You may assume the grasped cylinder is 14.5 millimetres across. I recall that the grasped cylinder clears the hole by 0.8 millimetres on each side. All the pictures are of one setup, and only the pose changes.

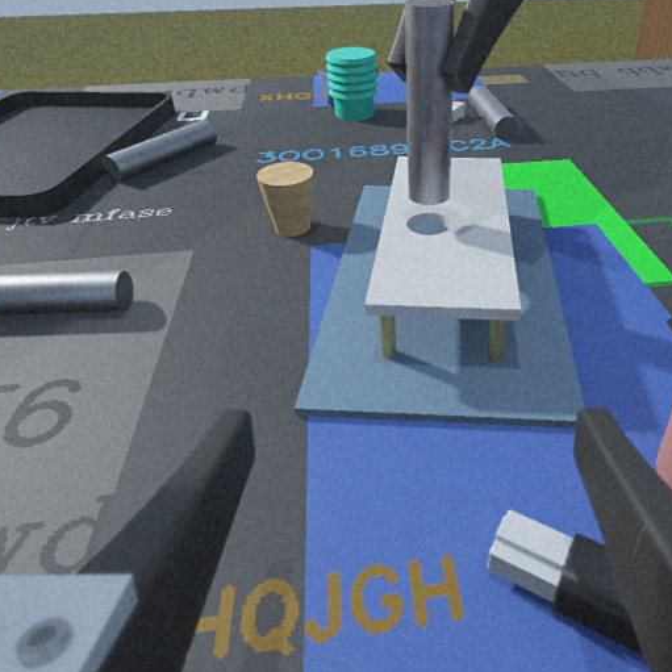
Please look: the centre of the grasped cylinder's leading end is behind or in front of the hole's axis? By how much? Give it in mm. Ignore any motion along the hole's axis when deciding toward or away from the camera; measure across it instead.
0.0 mm
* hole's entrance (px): (428, 223)
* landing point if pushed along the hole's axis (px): (428, 223)

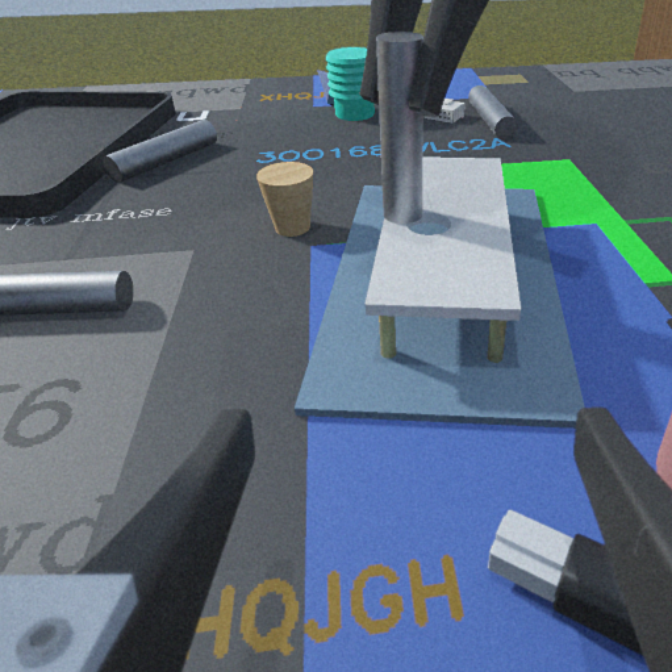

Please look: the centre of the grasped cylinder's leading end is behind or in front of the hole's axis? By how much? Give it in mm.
behind, 6.7 mm
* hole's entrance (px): (428, 223)
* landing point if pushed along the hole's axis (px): (403, 214)

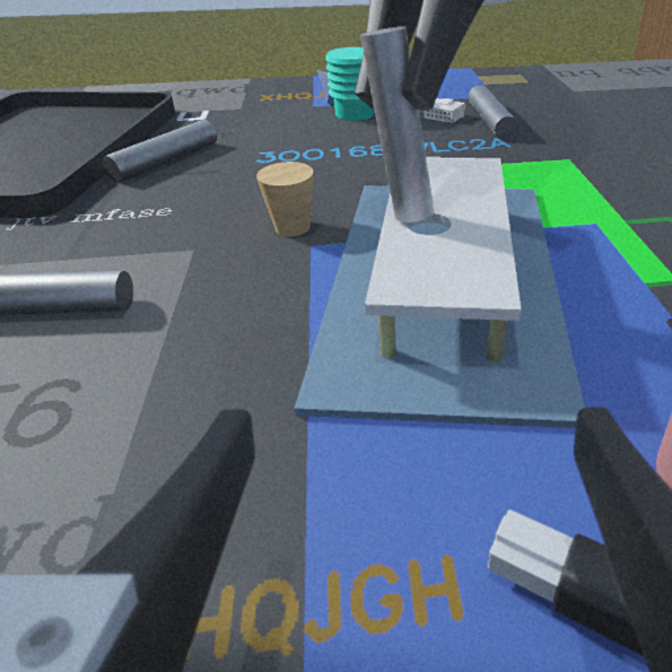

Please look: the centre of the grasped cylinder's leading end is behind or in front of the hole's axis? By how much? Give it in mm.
behind, 3.0 mm
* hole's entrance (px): (428, 223)
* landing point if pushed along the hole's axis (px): (414, 219)

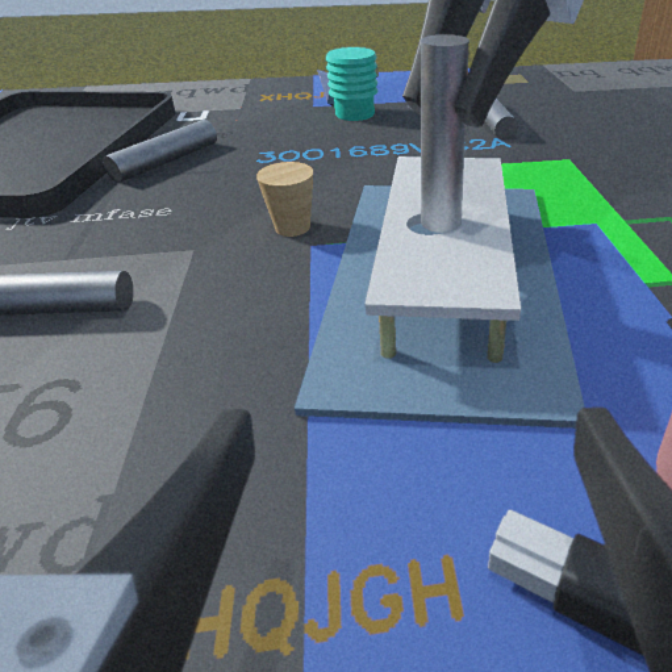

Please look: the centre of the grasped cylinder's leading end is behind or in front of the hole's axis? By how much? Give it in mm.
0.0 mm
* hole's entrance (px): (428, 223)
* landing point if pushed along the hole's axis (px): (441, 223)

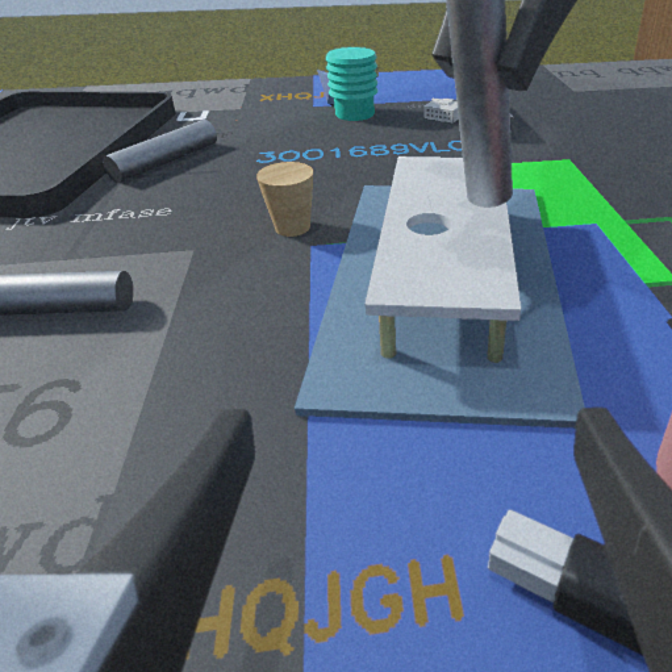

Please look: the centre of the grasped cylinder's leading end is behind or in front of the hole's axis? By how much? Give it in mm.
in front, 14.9 mm
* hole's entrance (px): (428, 223)
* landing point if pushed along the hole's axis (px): (485, 247)
